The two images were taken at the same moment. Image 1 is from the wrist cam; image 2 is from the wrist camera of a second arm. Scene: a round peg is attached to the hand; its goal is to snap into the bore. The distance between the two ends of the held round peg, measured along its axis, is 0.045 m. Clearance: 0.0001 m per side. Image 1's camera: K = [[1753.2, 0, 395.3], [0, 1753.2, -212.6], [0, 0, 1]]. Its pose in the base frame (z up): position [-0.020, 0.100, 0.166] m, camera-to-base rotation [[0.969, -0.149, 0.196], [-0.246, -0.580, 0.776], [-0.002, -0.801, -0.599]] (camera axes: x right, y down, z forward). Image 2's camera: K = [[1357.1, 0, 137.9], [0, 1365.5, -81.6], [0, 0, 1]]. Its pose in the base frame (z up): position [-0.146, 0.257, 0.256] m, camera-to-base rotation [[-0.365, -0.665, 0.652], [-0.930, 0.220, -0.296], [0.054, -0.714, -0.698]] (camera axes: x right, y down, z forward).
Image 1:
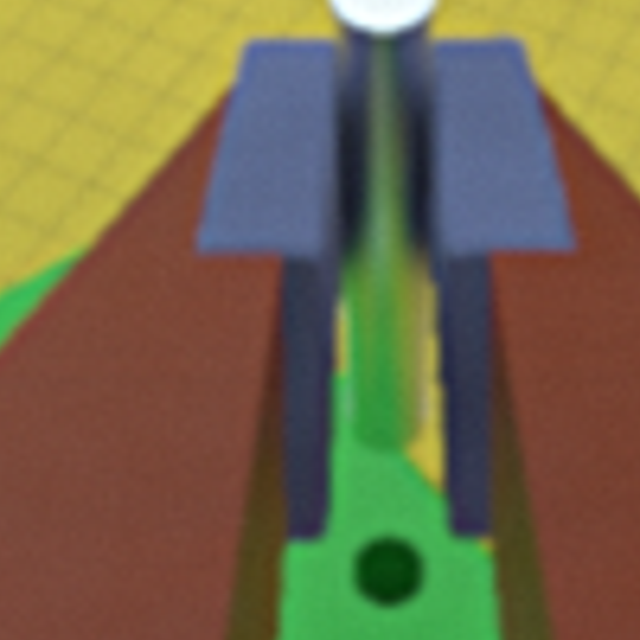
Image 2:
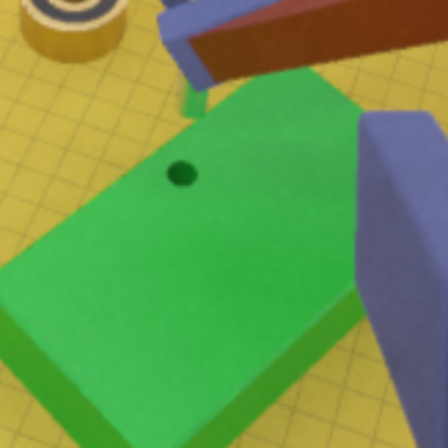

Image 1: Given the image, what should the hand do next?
It's lined up and straight, so slide it straight in.
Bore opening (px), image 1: [388, 570]
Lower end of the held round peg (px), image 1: [387, 417]
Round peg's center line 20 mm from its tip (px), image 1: [385, 252]
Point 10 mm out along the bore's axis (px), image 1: [387, 505]
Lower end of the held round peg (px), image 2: [190, 106]
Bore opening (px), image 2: [182, 173]
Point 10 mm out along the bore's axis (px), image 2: [185, 144]
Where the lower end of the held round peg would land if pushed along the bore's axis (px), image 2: [182, 173]
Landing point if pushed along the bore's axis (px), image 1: [388, 570]
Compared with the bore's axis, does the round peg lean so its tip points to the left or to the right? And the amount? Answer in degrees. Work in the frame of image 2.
Hard to tell from this view: probably between 31° left and 5° right. A closer look or another angle would help.
